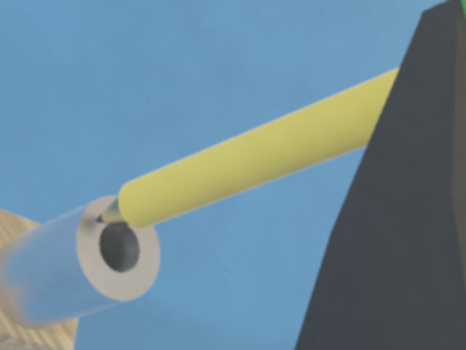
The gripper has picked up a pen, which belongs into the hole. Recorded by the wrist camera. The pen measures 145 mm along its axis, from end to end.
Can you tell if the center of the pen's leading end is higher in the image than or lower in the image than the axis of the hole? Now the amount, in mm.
higher, 7.1 mm
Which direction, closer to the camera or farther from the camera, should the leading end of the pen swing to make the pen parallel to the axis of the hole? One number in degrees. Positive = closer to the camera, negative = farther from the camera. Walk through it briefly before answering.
Leading end at (97, 220)
50 mm back along its center line: (262, 155)
If it were straight, that would be at (262, 149)
The difference has a component of 2.3 px closer to the camera
At about 3.37 px/mm, that's 2.3 / 3.37 = 0.7 mm
Its rear end leans asin(0.7 / 50) = 1° that way, so its leading end points farther from the camera
=> 1
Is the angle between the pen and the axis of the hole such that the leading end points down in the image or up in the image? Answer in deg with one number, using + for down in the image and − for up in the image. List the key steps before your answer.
Leading end at (97, 220)
50 mm back along its center line: (262, 155)
If it were straight, that would be at (262, 149)
The difference has a component of 5.2 px down in the image
At about 5.42 px/mm, that's 5.2 / 5.42 = 1.0 mm
Its rear end leans asin(1.0 / 50) = 1° that way, so its leading end points up in the image
=> -1
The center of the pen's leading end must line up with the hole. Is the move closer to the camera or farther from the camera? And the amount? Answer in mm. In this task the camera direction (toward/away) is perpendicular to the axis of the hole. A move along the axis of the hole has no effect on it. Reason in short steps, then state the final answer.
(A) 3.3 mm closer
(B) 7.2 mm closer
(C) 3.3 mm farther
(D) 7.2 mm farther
Leading end at (97, 220), hole at (119, 246)
Gap along the axis ≈ 0.2 mm
Pushed straight in, it lands at (97, 220)
Its miss has a component of 12.0 px closer to the camera
Scale that way ≈ 3.59 px/mm
Offset = 12.0 / 3.59 = 3.3 mm
=> C
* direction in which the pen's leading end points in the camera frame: [-0.73, 0.37, 0.57]
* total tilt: 1 degree
